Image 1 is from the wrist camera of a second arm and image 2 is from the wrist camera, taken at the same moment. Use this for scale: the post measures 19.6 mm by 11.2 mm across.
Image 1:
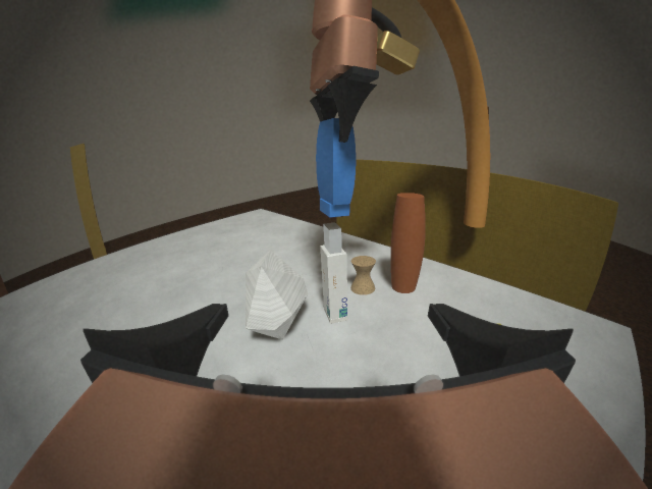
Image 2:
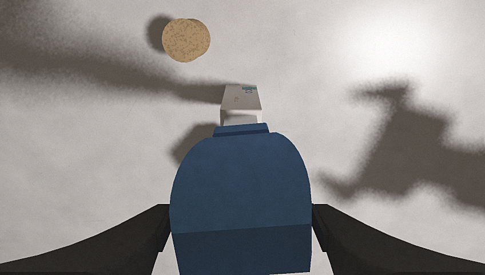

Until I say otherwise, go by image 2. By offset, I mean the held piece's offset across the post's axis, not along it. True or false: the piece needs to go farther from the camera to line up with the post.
True
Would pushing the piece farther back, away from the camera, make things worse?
No
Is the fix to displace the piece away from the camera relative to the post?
Yes
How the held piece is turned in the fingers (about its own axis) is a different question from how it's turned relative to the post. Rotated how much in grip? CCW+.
+5°
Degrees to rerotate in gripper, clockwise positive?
+5°
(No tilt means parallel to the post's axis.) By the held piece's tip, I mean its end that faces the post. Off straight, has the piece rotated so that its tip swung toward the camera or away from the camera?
Away from the camera
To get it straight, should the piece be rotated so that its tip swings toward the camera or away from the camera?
Toward the camera
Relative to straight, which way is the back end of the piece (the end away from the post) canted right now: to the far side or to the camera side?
Camera side
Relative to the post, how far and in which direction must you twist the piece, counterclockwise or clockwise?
Twist it 5° clockwise.
